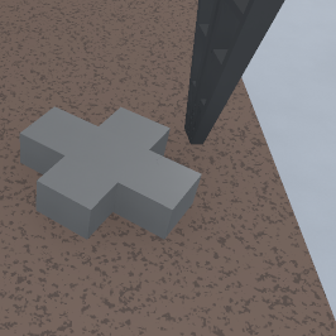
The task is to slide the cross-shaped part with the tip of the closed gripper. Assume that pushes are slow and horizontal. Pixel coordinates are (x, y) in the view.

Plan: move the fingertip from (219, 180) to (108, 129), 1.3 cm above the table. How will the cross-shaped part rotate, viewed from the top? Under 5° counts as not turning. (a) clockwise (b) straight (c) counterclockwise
c
